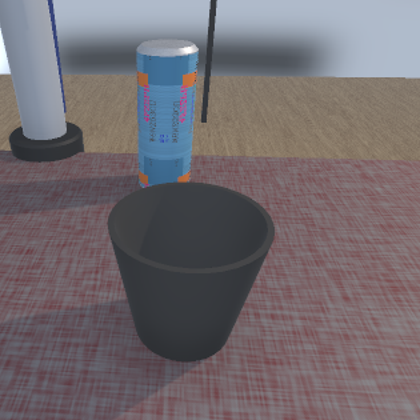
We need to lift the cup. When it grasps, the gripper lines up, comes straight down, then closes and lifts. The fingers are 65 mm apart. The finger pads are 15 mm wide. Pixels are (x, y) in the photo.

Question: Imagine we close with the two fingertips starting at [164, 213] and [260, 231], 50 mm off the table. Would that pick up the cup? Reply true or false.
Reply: false
